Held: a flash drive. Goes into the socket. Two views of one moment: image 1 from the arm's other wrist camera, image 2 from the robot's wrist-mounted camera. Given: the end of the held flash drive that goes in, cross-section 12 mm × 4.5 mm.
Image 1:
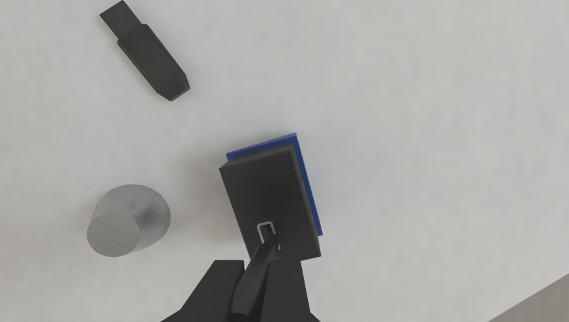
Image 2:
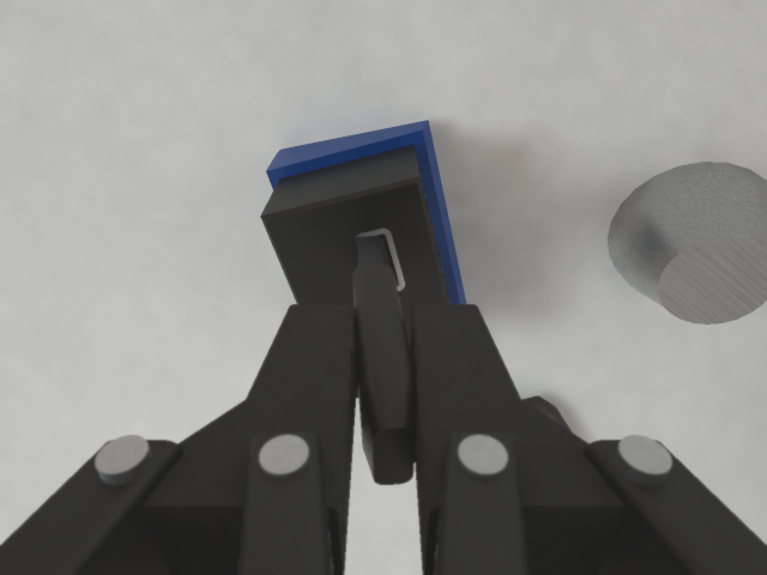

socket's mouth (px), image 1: (268, 237)
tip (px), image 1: (273, 247)
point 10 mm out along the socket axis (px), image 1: (265, 250)
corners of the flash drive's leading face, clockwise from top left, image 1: (268, 233), (278, 234), (279, 260), (268, 260)
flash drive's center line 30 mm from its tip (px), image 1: (254, 296)
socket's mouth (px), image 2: (381, 263)
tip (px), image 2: (368, 262)
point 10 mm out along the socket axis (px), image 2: (380, 289)
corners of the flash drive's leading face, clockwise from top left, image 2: (355, 236), (379, 235), (379, 287), (357, 288)
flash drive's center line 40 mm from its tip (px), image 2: (390, 434)
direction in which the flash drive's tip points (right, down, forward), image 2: [-0.10, -0.59, 0.80]
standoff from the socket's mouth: 4.0 mm
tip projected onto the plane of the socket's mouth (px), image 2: (368, 253)
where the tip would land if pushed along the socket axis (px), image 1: (274, 242)
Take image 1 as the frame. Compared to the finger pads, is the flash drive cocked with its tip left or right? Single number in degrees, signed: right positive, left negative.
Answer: +6
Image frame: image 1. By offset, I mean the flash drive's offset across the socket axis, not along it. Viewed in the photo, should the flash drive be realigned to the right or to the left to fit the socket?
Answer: Left
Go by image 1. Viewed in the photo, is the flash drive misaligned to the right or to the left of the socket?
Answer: Right
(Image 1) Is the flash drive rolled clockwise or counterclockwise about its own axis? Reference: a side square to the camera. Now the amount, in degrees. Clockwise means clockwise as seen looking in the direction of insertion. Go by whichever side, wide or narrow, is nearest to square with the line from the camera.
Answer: counterclockwise, 21°
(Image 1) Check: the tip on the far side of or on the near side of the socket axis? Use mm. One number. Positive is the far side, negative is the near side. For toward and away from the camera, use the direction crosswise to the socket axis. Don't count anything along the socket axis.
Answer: +1.7
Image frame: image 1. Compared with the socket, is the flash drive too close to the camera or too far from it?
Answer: Too far
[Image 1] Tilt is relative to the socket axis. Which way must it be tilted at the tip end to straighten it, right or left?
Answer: left
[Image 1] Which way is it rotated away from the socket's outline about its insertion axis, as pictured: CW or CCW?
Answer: CW
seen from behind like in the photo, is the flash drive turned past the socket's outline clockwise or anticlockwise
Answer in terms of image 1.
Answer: clockwise
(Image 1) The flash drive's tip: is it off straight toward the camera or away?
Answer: Away, by 4°.
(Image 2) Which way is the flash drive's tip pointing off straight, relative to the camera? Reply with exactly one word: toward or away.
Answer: toward
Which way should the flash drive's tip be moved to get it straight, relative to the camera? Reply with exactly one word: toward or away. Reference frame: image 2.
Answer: away
